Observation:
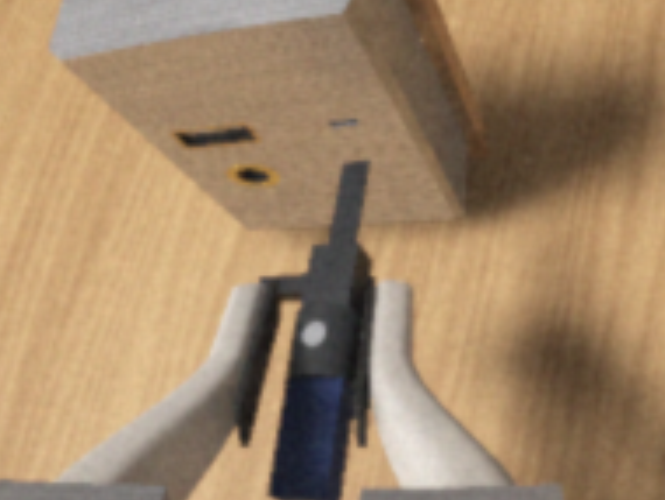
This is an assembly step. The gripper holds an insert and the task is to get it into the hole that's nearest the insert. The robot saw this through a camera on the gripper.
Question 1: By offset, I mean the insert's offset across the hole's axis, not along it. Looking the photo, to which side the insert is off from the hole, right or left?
Right
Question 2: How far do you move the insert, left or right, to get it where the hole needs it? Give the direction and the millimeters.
2.6 mm left
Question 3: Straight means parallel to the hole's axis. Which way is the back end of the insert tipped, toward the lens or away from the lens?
Toward the lens
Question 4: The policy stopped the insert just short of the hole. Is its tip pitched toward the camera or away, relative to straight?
Its tip is pitched away from the camera.
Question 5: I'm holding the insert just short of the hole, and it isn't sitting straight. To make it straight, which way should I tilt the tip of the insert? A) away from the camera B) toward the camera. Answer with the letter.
B
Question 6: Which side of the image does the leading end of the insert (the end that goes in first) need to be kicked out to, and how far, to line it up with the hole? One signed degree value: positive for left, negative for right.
4°
